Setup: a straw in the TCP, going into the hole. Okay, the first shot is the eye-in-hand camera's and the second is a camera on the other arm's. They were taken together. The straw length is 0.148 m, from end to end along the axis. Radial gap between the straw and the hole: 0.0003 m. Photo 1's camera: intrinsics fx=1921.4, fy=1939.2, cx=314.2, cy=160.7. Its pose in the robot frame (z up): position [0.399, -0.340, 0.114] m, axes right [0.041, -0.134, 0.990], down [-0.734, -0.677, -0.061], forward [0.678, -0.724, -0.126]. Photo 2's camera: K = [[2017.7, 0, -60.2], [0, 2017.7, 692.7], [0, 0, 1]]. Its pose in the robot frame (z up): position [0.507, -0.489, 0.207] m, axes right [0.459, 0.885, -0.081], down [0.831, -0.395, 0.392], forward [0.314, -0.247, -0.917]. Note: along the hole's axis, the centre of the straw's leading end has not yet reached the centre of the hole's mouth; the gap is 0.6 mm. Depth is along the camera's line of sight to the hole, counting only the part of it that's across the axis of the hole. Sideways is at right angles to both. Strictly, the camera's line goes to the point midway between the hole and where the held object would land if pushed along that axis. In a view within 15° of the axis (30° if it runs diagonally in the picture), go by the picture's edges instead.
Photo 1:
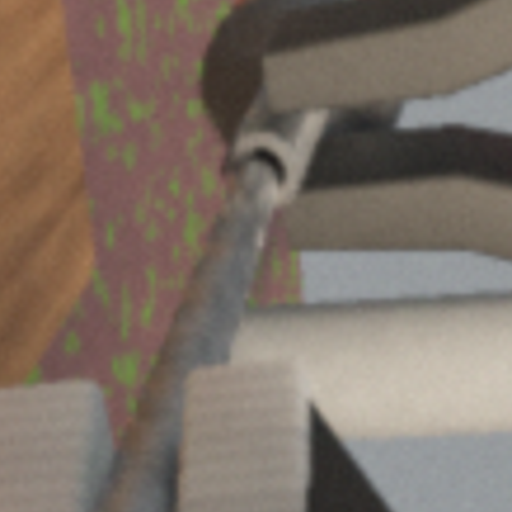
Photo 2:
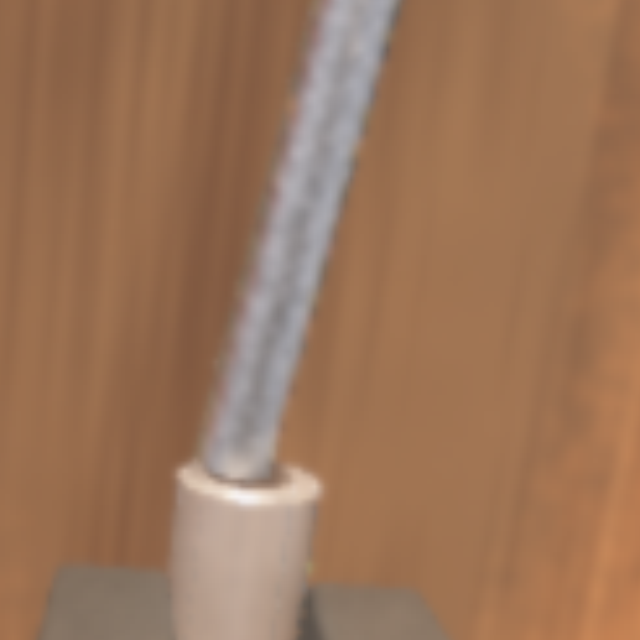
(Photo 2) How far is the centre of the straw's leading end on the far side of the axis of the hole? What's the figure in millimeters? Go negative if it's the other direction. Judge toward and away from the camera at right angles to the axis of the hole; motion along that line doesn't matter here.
+1
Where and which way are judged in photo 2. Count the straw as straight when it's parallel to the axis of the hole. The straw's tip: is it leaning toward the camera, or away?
away
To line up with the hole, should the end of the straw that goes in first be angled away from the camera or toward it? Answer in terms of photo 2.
toward
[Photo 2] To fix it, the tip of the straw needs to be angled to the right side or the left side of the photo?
It needs to be angled to the right side.
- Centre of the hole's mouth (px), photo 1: (260, 172)
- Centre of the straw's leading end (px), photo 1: (255, 184)
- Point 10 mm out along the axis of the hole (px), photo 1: (247, 198)
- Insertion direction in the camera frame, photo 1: [0.11, -0.28, 0.95]
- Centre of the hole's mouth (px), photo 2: (250, 476)
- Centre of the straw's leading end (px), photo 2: (231, 463)
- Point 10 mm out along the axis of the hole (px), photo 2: (269, 323)
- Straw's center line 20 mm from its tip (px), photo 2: (314, 159)
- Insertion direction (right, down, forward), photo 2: [-0.06, 0.92, 0.39]
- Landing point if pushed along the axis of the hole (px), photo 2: (230, 471)
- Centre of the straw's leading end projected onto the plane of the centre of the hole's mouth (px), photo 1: (256, 182)
